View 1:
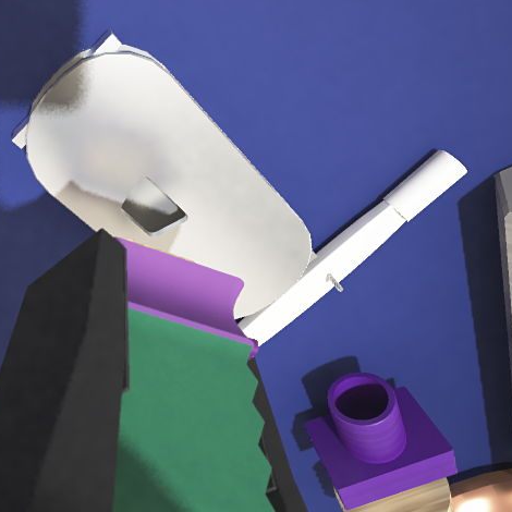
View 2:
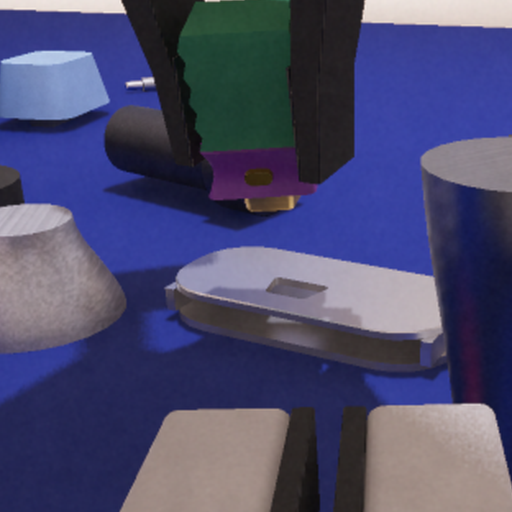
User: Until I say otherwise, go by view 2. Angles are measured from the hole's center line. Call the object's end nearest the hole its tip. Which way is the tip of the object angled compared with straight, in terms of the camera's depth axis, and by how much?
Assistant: Away from the camera, 15°

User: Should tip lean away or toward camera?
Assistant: toward

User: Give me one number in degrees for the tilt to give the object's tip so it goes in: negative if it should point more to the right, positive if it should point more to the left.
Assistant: +6°

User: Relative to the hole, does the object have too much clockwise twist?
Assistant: No.

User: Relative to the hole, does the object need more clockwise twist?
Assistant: Yes.

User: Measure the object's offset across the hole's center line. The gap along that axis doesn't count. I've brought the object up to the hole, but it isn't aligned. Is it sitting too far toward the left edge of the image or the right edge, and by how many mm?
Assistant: The left edge, 5 mm
